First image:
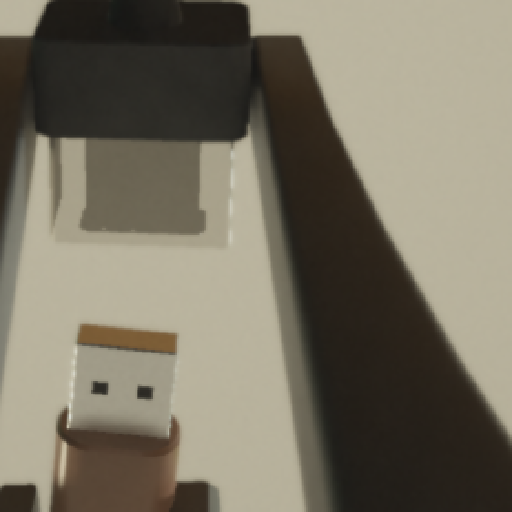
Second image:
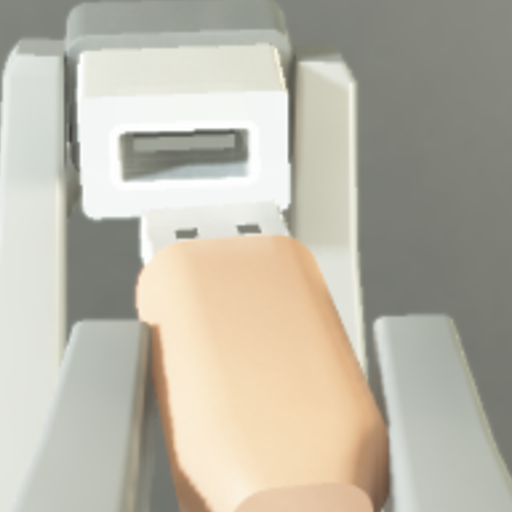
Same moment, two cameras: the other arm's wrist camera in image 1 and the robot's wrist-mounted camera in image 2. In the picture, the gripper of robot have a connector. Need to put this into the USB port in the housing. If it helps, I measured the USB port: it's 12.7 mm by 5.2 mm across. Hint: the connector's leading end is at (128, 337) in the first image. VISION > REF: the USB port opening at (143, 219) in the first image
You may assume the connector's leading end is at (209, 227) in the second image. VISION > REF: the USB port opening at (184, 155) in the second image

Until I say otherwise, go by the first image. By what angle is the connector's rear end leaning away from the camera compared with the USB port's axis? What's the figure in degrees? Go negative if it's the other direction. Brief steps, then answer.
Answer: Tip at (128, 337)
20 mm back along its center line: (114, 478)
If it were straight, that would be at (127, 479)
The difference has a component of 0.6 px further from the camera
At about 5.51 px/mm, that's 0.6 / 5.51 = 0.1 mm
Its rear end leans asin(0.1 / 20) = 0° that way
Final answer: 0
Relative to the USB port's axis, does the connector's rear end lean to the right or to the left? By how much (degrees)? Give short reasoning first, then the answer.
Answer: Tip at (128, 337)
20 mm back along its center line: (114, 478)
If it were straight, that would be at (127, 479)
The difference has a component of 13.6 px to the left
At about 8.2 px/mm, that's 13.6 / 8.2 = 1.7 mm
Its rear end leans asin(1.7 / 20) = 5° that way, so its tip points to the right
Final answer: left, 5 degrees
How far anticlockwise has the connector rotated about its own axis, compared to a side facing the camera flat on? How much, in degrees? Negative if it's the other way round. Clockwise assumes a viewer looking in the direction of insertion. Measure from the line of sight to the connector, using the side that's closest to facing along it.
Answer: 1
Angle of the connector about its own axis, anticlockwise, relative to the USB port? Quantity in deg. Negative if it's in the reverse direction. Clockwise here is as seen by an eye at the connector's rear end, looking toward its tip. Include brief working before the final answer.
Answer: Across its tip, its midline runs from (76, 332) to (179, 342)
Matched to the USB port, that would run from (76, 332) to (179, 342)
So it's rolled about 0°
Final answer: 0
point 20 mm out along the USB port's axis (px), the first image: (142, 370)
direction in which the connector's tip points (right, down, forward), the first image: [0.10, -0.94, -0.32]
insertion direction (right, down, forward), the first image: [0.01, -0.95, -0.32]
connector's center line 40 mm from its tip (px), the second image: (285, 472)
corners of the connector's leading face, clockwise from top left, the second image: (140, 209), (277, 198), (277, 245), (142, 256)
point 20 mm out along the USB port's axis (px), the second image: (192, 246)
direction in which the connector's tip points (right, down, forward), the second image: [-0.17, -0.44, 0.88]
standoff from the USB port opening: 15.2 mm
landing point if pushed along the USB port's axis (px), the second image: (202, 160)
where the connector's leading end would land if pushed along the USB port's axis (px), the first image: (128, 221)
